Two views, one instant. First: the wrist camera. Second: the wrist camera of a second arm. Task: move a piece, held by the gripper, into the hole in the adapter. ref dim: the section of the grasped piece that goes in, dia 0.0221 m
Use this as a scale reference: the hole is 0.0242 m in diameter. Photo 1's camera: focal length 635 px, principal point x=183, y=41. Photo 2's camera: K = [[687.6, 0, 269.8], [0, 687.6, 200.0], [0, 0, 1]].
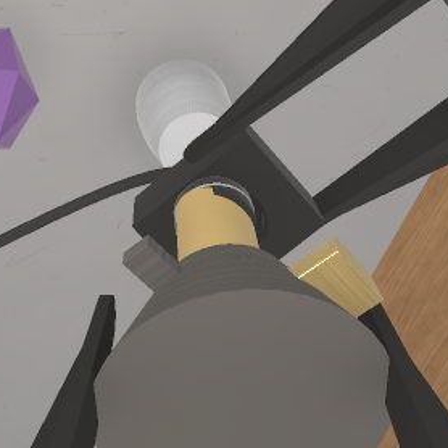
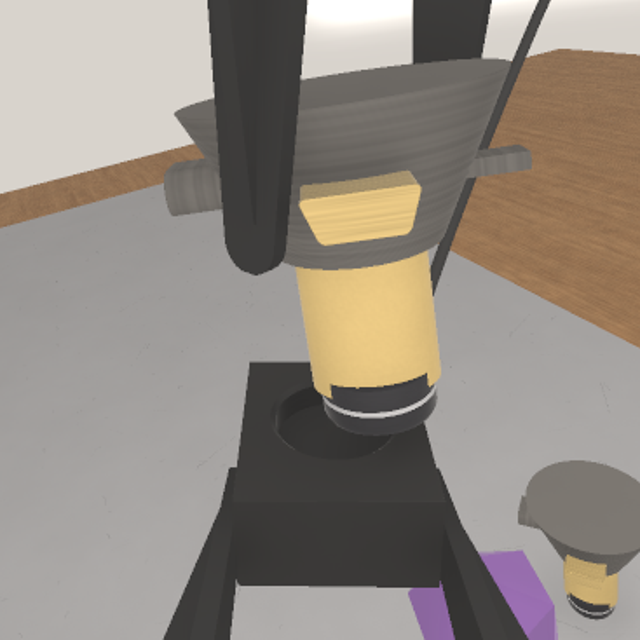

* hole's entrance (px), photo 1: x=223, y=228
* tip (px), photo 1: x=212, y=208
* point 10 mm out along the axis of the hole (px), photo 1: x=227, y=246
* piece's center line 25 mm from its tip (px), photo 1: x=222, y=270
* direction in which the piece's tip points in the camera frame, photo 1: [-0.05, -0.36, 0.93]
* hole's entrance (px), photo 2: x=334, y=415
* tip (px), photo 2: x=380, y=404
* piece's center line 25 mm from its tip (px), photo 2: x=364, y=286
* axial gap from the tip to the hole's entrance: 4.7 mm
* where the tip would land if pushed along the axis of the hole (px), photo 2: x=380, y=424
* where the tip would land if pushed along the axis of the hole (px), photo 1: x=211, y=201

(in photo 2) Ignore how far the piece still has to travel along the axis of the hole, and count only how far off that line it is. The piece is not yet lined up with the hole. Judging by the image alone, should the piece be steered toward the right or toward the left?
Toward the left

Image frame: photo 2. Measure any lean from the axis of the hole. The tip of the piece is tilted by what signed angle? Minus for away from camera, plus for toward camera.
+5°

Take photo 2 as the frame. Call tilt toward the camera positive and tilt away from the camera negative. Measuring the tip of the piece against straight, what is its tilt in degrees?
+5°

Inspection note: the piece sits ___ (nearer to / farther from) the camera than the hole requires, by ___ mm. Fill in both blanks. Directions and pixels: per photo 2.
Nearer to, 2.0 mm

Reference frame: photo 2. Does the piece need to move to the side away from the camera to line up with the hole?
Yes

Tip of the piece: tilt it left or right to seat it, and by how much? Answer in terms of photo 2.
Left by 8°

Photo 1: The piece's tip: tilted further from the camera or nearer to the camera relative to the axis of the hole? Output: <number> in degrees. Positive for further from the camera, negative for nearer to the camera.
-9

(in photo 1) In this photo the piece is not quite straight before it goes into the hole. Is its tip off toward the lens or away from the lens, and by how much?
Toward the lens, 9°

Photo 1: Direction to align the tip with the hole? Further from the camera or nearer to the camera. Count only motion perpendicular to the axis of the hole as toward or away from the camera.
further
